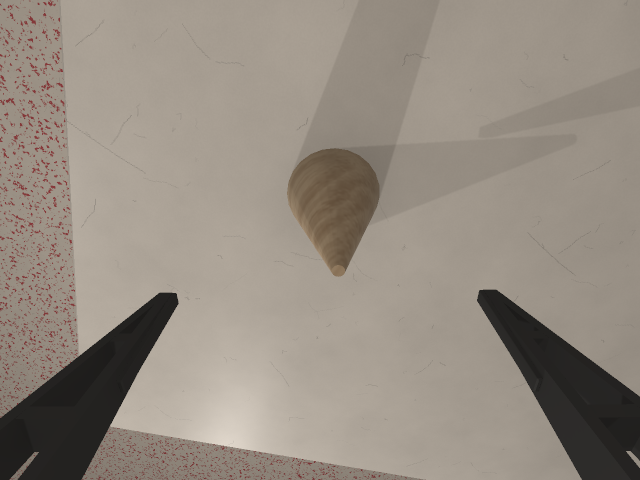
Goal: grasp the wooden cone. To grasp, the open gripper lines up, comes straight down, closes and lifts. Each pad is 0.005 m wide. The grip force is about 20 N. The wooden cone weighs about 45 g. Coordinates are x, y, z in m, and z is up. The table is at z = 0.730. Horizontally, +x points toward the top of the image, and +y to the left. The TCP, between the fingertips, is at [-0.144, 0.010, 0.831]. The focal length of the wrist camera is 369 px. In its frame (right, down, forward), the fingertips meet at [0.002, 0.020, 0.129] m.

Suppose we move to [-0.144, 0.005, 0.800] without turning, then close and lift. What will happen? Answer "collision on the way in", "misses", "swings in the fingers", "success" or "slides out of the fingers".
success

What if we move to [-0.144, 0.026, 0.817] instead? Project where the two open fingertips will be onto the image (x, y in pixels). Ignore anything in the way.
[150, 275] and [422, 273]

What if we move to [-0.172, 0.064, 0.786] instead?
[111, 289] and [321, 287]

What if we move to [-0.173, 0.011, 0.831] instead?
[188, 358] and [461, 356]

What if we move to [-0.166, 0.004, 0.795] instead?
[227, 290] and [453, 288]
